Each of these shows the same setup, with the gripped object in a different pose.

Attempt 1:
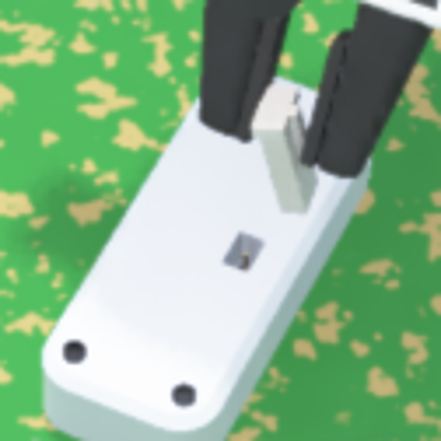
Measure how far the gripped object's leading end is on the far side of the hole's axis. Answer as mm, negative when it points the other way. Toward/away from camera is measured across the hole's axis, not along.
-2.5
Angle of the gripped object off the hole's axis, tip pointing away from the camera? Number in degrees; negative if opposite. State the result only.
-0.6
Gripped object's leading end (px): (299, 197)
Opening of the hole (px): (243, 252)
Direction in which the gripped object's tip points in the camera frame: [0.26, 0.50, 0.82]

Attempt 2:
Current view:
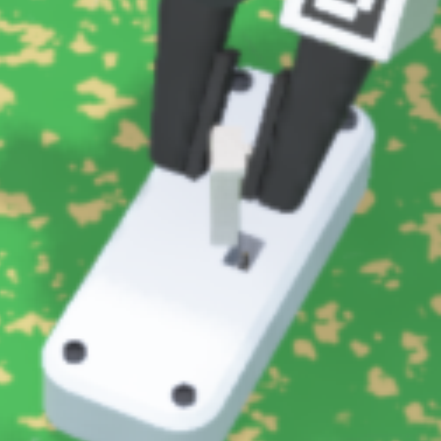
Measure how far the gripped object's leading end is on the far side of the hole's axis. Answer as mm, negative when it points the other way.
0.4
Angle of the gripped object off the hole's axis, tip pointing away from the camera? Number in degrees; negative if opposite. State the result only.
1.6
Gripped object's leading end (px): (223, 229)
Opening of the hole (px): (243, 252)
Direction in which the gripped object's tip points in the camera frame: [0.03, 0.46, 0.89]
